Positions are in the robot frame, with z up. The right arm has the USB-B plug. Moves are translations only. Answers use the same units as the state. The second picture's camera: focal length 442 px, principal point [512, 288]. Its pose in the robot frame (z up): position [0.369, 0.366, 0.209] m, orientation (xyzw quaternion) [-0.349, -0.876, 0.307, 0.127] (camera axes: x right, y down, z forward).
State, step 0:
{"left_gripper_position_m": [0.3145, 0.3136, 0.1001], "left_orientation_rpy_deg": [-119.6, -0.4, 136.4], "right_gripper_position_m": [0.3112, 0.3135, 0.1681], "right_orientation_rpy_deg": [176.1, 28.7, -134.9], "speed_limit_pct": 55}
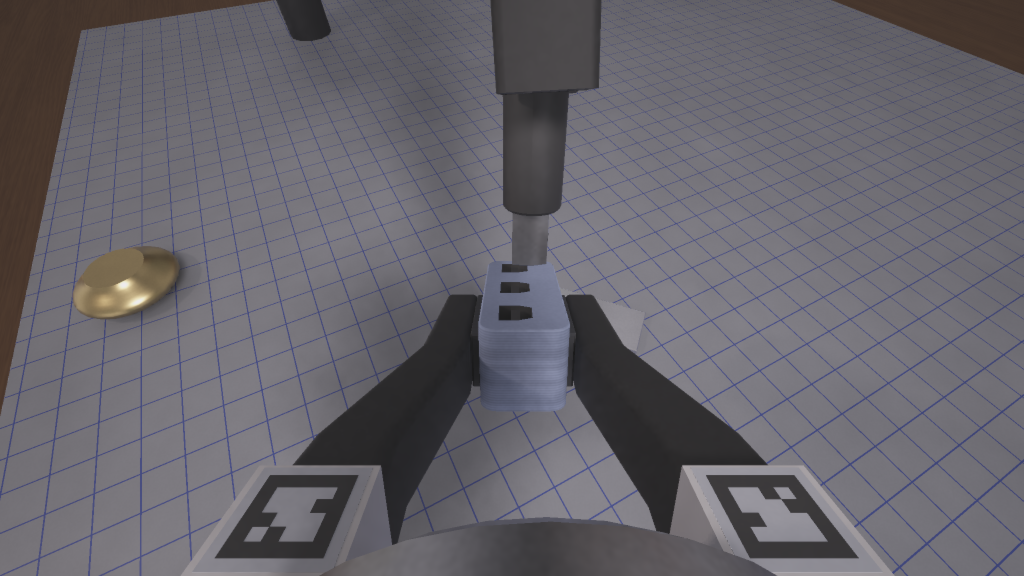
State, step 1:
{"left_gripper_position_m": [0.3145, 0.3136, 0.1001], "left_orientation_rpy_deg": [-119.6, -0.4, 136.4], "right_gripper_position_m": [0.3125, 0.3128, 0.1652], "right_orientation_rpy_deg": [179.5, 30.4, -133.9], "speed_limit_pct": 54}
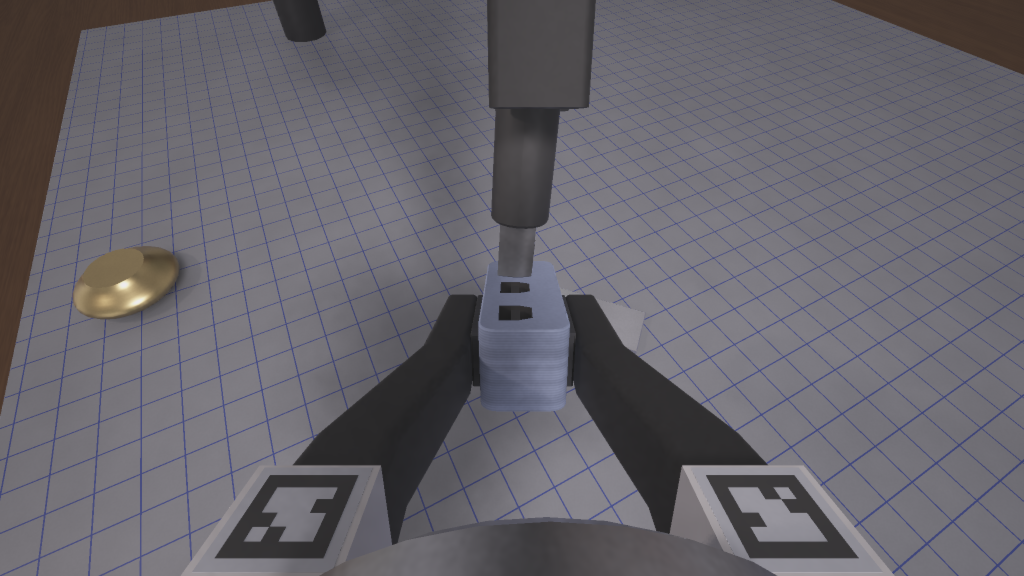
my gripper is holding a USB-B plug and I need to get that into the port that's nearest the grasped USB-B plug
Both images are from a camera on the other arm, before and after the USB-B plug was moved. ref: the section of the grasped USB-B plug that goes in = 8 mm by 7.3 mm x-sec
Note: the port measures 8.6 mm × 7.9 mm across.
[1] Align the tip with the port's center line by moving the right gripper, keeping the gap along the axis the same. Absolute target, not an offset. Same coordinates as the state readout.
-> [0.3112, 0.3114, 0.1641]
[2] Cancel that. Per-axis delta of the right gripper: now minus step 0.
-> [0.0013, -0.0007, -0.0029]
